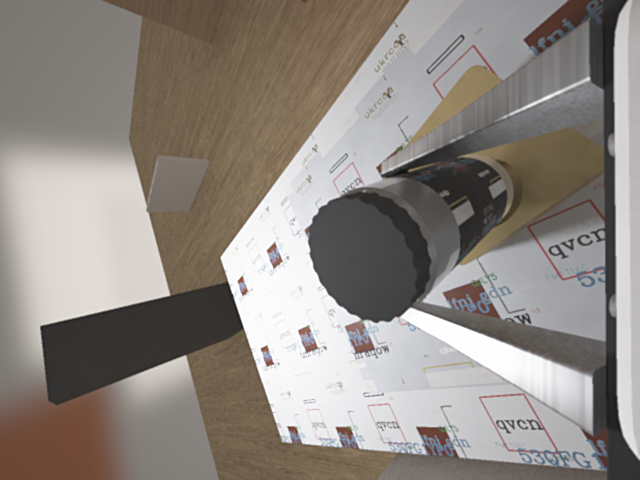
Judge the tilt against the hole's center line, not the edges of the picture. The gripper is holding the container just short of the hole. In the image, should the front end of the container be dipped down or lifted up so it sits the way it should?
down
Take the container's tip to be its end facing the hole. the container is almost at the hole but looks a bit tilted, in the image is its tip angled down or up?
its tip is angled up.
